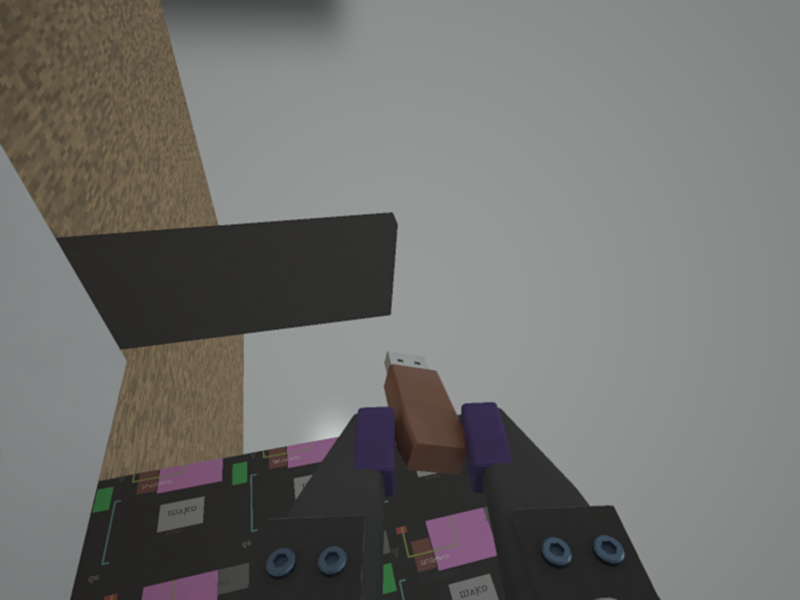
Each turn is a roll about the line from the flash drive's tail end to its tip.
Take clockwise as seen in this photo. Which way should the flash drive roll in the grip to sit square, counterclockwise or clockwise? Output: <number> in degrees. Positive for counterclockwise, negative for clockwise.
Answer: 17
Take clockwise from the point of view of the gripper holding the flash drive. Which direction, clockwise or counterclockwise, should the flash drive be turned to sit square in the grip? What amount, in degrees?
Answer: Counterclockwise, 17°
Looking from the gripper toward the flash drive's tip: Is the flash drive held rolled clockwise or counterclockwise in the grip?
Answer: Clockwise
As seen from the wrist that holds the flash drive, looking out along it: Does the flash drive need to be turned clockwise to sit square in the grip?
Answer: No
